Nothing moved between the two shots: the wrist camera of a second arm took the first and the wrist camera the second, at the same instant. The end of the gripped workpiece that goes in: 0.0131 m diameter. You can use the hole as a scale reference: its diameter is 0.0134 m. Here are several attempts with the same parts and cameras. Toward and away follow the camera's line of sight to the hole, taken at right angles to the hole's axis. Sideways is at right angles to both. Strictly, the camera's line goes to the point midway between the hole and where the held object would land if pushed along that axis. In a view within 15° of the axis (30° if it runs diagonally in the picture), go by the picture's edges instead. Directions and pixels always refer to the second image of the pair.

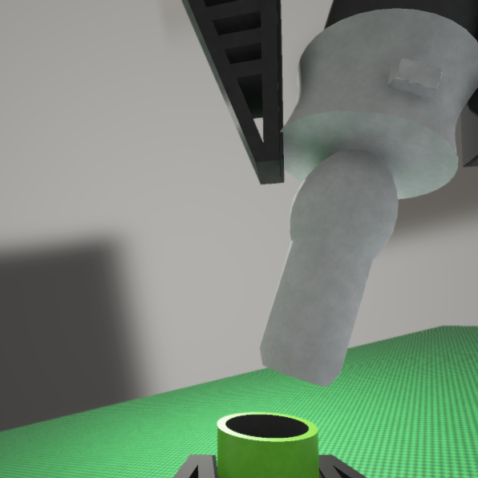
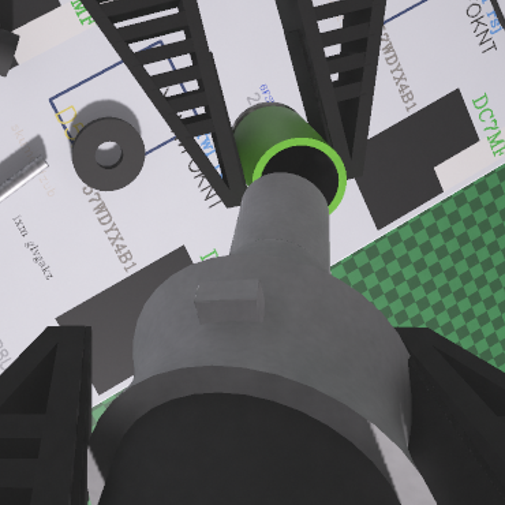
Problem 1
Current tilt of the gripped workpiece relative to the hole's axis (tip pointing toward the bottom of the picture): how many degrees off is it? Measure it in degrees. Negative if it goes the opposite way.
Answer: -5
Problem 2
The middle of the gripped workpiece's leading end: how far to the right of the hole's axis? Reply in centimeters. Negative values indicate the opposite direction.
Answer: -0.45
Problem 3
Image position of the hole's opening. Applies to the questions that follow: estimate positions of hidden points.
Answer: (299, 182)

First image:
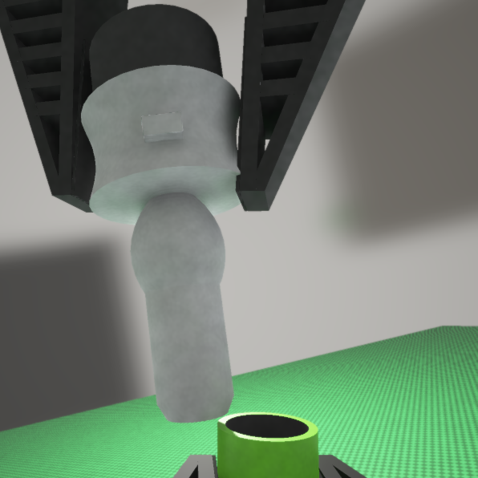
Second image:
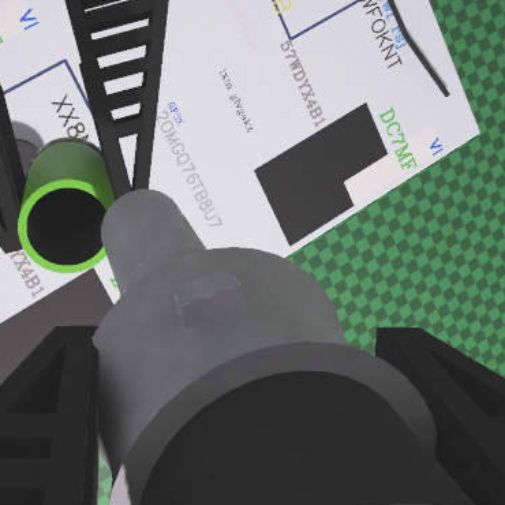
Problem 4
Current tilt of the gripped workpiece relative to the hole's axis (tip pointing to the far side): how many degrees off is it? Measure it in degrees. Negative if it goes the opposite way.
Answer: -1
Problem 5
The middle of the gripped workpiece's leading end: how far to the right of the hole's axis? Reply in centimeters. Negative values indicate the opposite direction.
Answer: 1.13
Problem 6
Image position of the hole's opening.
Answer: (67, 227)

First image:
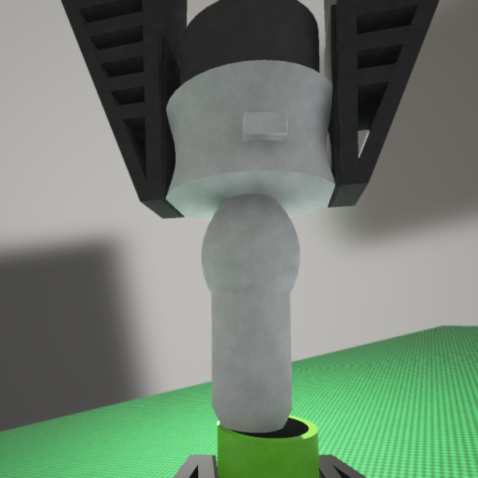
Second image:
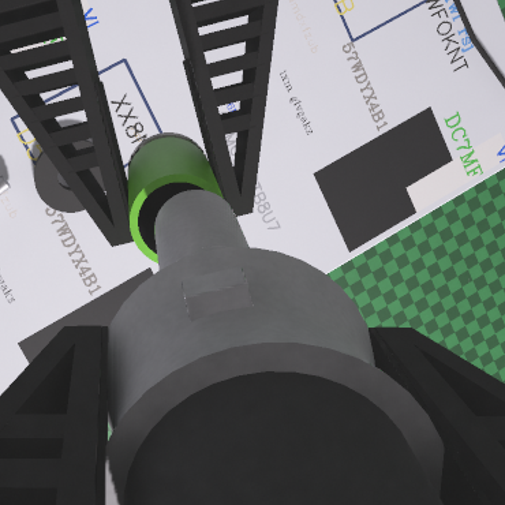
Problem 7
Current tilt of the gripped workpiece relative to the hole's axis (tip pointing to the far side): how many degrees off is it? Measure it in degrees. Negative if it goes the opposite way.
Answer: 0
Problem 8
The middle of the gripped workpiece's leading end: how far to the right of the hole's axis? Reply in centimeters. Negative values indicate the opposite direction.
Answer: 0.23
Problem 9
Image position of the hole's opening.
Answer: (179, 221)

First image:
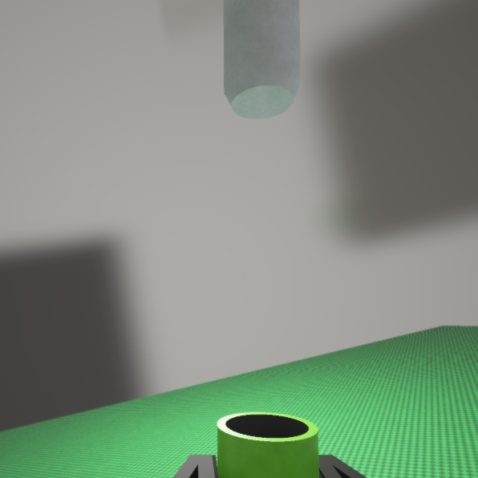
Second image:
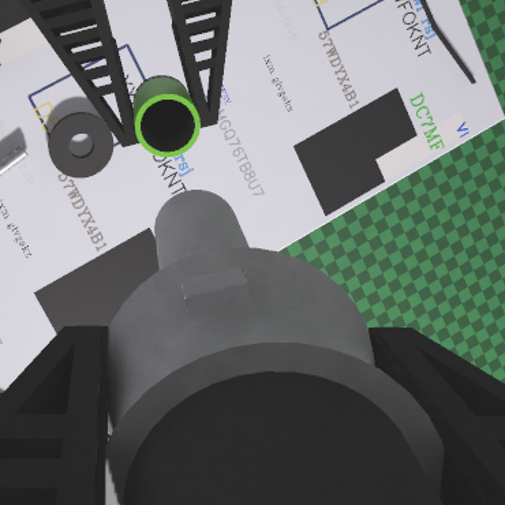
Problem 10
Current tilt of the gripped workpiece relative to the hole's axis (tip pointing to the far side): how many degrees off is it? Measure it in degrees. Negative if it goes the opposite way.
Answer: 0
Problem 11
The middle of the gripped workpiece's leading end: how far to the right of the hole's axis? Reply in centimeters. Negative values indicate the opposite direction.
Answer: 0.00
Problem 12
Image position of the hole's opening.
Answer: (167, 125)

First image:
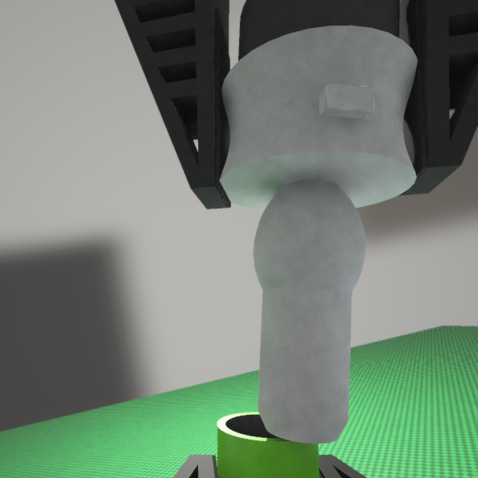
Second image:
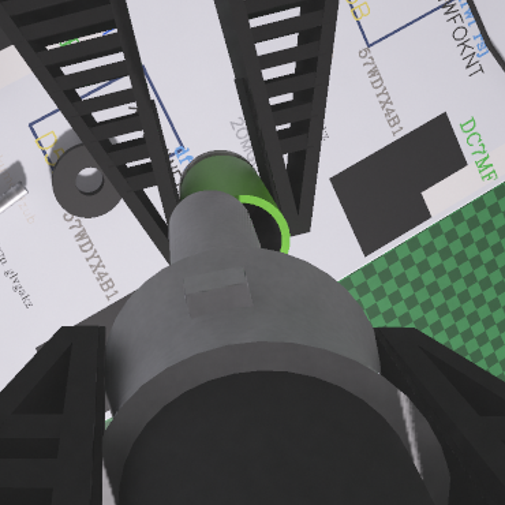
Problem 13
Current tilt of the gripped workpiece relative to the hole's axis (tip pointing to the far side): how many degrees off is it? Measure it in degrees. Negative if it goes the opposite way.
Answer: 1
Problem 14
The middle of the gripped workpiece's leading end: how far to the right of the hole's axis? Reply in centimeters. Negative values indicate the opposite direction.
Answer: -0.38
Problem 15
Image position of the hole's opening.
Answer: (240, 241)

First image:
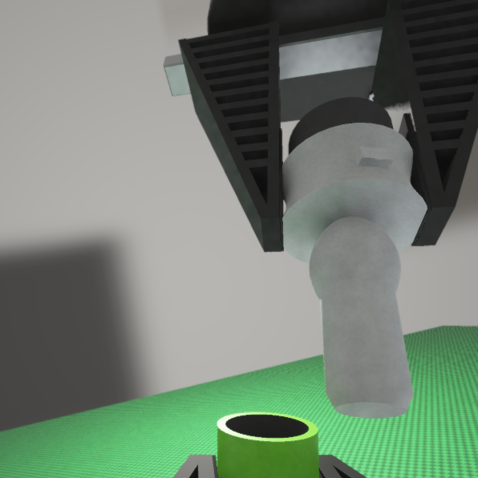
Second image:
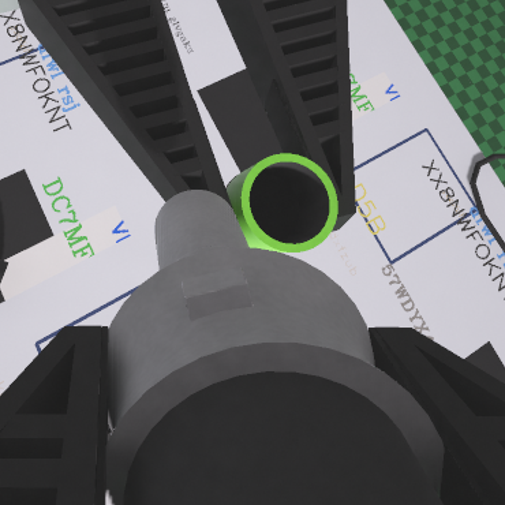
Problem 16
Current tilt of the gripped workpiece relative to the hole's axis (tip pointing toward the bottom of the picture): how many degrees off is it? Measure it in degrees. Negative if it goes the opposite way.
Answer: -27
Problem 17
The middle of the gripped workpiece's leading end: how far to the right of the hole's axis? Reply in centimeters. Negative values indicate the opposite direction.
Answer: -1.63
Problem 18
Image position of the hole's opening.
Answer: (289, 201)
